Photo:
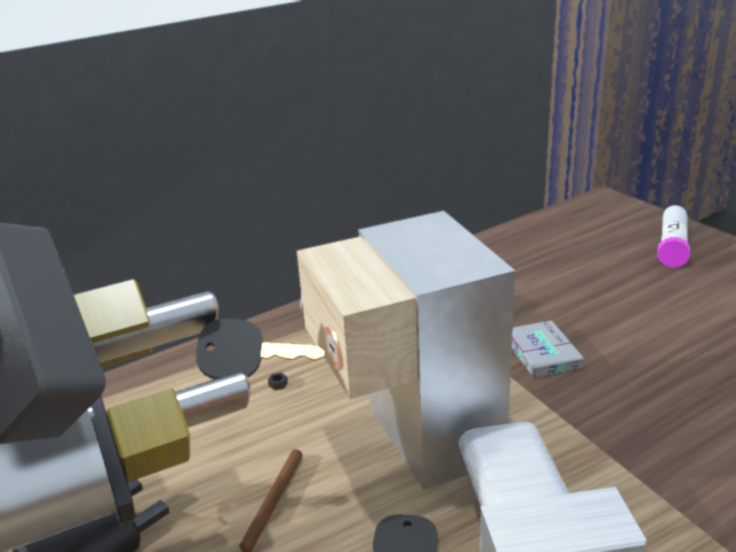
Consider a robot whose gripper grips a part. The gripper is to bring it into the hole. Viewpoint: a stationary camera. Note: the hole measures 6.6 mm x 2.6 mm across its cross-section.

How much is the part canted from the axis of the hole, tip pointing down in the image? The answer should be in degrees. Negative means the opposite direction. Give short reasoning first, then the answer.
Tip at (323, 354)
50 mm back along its center line: (206, 348)
If it were straight, that would be at (208, 385)
The difference has a component of 37.1 px up in the image
At about 2.4 px/mm, that's 37.1 / 2.4 = 15.5 mm
Its back end leans asin(15.5 / 50) = 18° that way, so its tip points down in the image
Answer: 18

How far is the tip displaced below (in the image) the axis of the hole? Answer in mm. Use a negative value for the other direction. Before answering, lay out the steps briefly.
Tip at (323, 354), hole at (332, 347)
Gap along the axis ≈ 3.6 mm
Pushed straight in, it lands at (331, 352)
Its miss has a component of 4.2 px down in the image
Scale that way ≈ 2.35 px/mm
Offset = 4.2 / 2.35 = 1.8 mm
Answer: 1.8

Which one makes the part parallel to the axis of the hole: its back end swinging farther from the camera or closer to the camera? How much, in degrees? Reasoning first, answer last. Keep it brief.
If it were straight, the part would be seen about 77° from end-on
It's seen about 91° from end-on
Its back end leans 91 - 77 = 14° farther from the camera, so its tip points closer to the camera
Answer: 14° closer

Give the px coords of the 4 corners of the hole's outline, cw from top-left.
(329, 341), (334, 349), (334, 354), (329, 346)

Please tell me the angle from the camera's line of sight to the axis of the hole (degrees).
77

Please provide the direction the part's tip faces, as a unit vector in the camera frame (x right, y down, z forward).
[1.00, 0.06, 0.02]
